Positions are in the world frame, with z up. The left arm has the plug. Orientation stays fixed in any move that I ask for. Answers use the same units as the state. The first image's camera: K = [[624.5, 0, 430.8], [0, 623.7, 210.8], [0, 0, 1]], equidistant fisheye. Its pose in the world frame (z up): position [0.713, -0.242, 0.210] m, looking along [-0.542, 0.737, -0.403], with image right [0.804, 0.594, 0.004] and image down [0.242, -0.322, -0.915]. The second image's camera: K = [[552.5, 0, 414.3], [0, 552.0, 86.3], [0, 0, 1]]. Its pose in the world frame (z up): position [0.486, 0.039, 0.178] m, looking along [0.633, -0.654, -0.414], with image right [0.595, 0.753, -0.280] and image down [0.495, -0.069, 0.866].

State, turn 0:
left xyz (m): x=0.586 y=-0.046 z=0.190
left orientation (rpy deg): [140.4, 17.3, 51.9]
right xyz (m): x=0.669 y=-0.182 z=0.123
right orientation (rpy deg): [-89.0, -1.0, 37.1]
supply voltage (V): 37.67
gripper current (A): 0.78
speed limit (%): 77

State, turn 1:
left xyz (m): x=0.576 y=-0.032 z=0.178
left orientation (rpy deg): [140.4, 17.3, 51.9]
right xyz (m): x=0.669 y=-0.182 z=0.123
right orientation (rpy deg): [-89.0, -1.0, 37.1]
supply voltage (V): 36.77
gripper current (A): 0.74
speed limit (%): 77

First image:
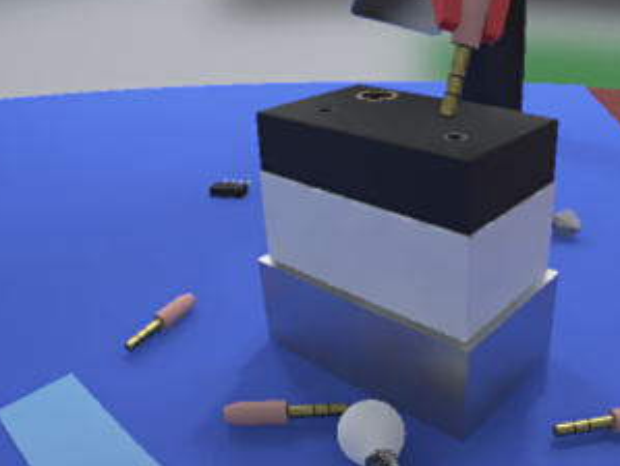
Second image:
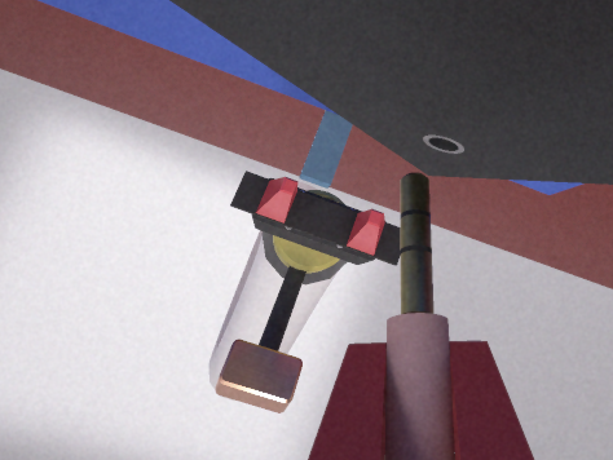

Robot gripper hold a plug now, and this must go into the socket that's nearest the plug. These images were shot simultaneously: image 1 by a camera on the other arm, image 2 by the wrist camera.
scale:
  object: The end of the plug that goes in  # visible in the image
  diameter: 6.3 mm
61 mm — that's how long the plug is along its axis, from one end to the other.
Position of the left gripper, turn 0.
x=0.586 y=-0.046 z=0.190

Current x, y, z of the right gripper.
x=0.669 y=-0.182 z=0.123
